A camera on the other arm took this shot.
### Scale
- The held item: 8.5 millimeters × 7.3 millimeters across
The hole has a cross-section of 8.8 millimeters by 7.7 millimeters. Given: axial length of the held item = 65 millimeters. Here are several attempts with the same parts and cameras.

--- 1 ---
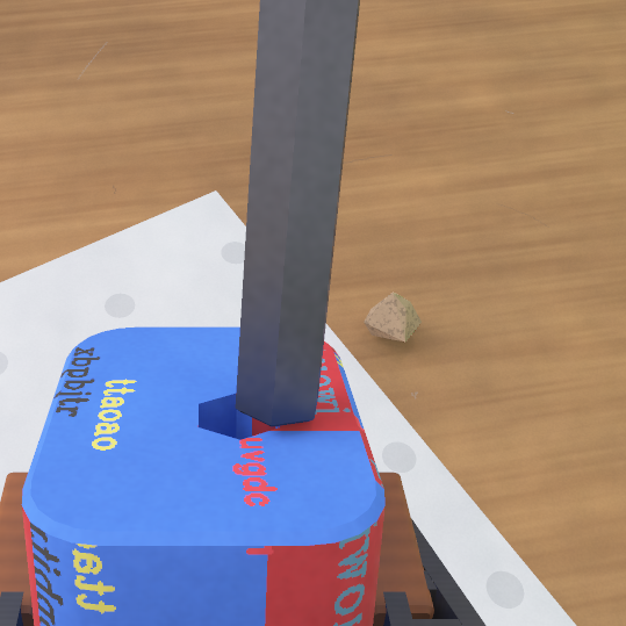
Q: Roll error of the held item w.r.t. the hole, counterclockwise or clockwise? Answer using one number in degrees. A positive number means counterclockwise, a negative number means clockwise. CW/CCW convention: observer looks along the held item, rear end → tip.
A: -12
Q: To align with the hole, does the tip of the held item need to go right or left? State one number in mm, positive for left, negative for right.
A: 4
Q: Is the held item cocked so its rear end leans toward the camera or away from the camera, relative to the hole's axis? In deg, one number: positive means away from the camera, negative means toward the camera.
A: -1
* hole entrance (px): [238, 415]
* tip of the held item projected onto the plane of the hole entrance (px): [276, 415]

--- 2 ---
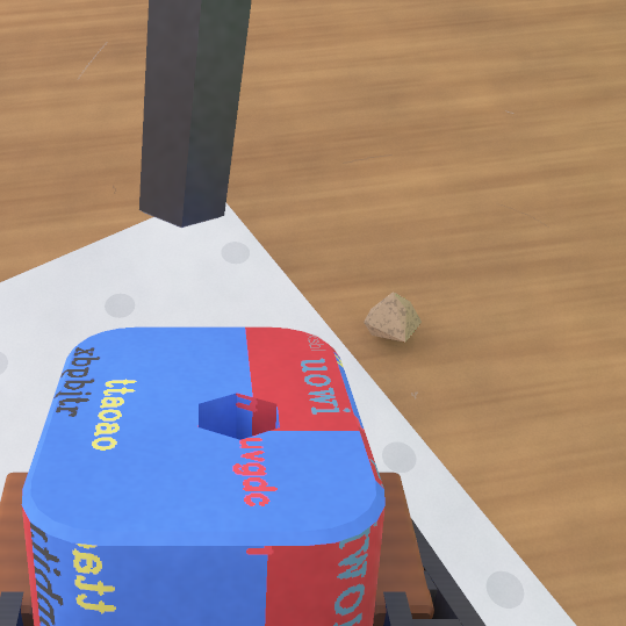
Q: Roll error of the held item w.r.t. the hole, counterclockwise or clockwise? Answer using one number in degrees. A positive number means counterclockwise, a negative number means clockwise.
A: 1
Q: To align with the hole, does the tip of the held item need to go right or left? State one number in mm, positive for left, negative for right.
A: -5
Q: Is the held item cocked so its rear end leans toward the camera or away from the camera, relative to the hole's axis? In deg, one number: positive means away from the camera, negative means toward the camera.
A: -18
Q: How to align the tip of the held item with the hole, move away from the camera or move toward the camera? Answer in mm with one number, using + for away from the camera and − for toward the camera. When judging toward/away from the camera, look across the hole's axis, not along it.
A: -2
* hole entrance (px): [238, 415]
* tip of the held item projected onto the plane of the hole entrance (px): [183, 404]

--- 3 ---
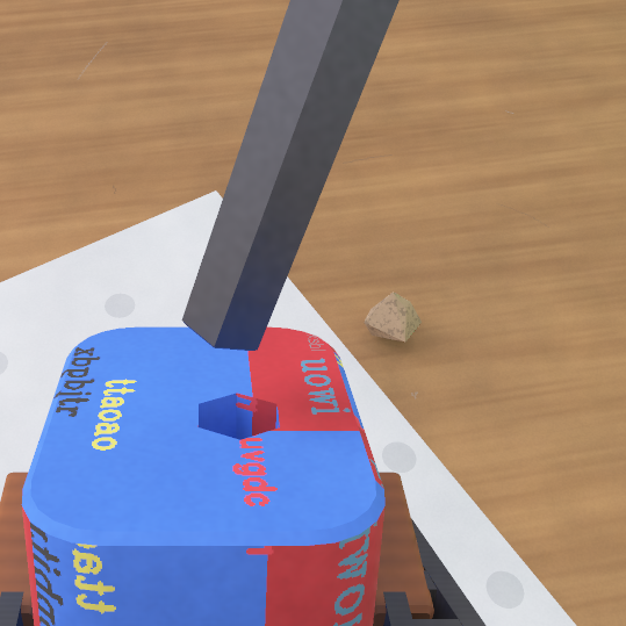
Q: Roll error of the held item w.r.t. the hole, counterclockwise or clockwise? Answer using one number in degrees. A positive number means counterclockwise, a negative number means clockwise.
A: -13
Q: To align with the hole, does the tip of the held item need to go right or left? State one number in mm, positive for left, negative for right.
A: -2
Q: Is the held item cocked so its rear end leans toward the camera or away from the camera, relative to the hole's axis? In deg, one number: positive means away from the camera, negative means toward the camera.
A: -9
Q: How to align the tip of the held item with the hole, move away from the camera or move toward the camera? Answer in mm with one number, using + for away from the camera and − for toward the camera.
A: -1
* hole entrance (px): [238, 415]
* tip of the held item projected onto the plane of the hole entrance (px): [222, 409]

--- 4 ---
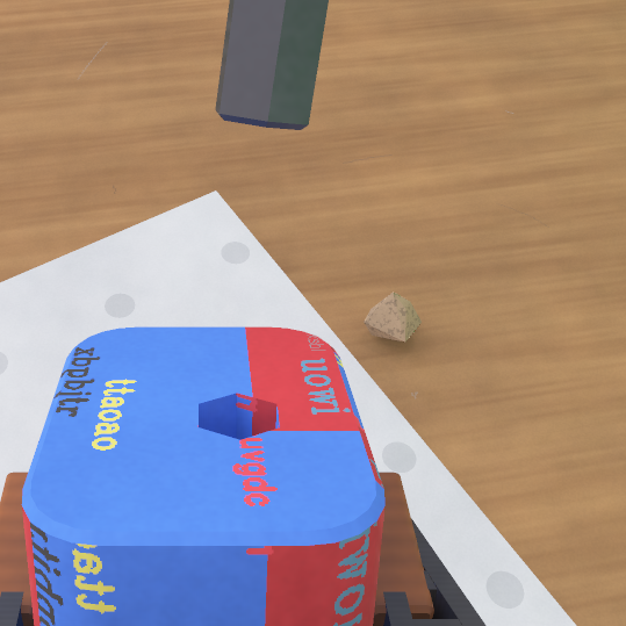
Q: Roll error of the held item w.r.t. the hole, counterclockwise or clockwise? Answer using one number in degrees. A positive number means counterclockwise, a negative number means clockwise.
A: 3
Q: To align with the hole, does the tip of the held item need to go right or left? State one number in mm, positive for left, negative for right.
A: 1
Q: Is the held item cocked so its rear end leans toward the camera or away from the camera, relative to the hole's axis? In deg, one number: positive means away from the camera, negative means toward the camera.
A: 7
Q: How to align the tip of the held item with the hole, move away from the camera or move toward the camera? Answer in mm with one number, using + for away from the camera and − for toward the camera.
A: -1
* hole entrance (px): [238, 415]
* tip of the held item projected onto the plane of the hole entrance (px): [252, 410]
